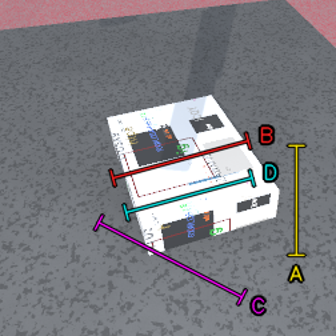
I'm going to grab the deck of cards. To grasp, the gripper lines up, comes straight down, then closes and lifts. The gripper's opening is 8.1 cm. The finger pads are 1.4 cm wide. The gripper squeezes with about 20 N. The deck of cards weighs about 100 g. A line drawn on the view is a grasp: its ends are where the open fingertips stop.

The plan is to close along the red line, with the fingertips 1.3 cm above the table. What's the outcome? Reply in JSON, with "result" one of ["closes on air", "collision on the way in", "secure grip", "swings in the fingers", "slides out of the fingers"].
{"result": "secure grip"}
